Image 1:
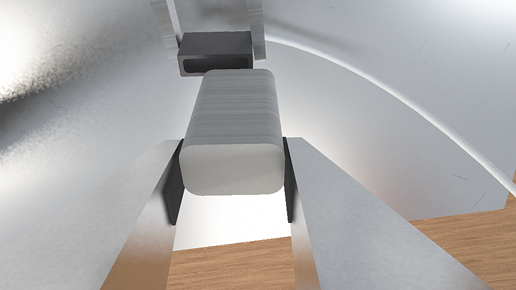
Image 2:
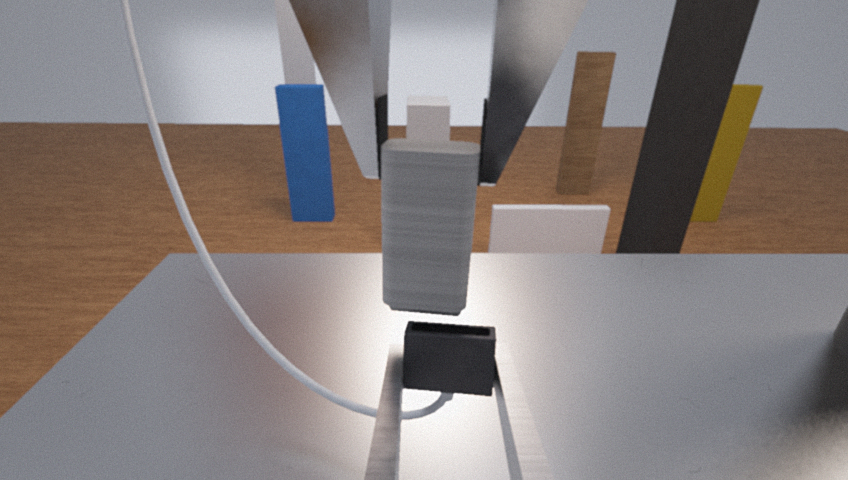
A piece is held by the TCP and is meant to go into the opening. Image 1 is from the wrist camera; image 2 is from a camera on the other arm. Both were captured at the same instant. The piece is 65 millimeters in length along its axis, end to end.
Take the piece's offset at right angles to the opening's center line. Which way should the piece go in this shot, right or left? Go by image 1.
It should go left.
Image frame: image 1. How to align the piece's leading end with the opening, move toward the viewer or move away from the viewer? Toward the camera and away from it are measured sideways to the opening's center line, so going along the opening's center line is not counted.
Toward
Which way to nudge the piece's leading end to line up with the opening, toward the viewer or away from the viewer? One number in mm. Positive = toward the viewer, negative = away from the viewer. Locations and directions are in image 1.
7
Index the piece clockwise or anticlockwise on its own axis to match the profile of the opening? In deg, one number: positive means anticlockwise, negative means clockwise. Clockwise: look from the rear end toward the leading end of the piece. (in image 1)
-0.2
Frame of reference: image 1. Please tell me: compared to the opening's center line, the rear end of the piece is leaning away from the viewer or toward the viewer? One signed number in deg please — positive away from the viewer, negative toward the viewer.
-7.3
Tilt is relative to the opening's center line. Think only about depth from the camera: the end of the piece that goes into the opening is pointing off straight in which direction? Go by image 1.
Away from the camera
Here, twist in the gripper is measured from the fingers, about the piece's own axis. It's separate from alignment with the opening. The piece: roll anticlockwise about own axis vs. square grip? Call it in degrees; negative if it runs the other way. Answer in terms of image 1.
0.0
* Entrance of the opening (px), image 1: (216, 65)
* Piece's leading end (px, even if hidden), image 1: (239, 84)
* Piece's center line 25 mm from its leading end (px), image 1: (237, 109)
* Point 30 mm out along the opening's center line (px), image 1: (211, 102)
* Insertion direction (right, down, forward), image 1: [-0.04, -0.67, 0.74]
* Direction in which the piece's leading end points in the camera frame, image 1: [-0.01, -0.57, 0.82]
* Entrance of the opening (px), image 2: (450, 329)
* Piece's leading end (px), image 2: (425, 310)
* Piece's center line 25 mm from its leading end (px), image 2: (427, 253)
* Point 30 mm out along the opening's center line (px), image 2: (453, 253)
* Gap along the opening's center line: 3 mm
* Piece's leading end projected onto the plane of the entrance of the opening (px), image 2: (424, 317)
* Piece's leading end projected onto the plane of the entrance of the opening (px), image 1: (239, 81)
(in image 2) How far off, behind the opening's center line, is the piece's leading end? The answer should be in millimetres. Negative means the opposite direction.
9
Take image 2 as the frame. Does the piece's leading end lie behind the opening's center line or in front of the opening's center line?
Behind
